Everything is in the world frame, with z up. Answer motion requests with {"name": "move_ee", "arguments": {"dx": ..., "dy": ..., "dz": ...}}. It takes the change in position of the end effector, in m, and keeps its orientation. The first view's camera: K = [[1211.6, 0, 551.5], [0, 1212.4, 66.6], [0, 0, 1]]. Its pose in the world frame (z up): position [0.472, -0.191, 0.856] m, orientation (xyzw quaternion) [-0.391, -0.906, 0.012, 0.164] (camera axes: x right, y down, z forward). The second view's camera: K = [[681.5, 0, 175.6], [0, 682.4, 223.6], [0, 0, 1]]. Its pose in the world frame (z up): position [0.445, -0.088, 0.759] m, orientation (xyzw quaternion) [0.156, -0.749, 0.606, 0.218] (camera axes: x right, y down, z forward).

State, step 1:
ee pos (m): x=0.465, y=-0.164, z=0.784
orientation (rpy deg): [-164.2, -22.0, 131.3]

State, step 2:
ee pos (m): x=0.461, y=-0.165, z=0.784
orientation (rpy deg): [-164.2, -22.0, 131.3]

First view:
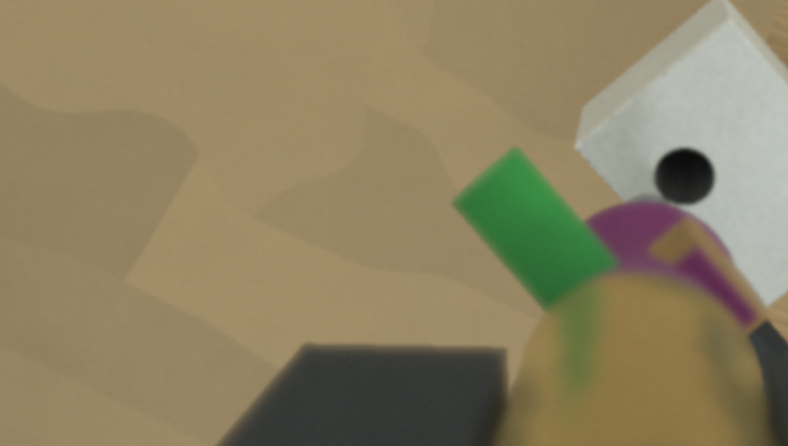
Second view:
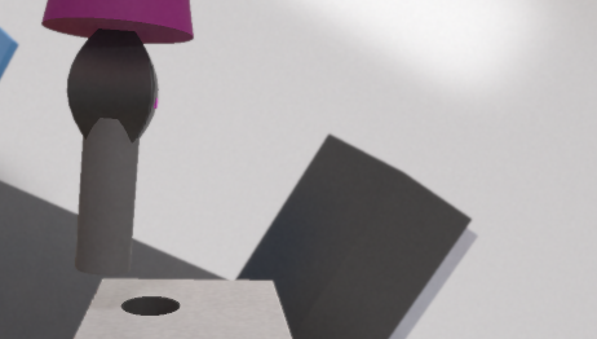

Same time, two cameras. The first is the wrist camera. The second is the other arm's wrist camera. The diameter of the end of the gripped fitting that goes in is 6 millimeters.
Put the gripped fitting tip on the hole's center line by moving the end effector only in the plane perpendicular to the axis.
{"name": "move_ee", "arguments": {"dx": -0.004, "dy": 0.000, "dz": 0.003}}

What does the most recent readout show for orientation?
[-164.2, -22.0, 131.3]
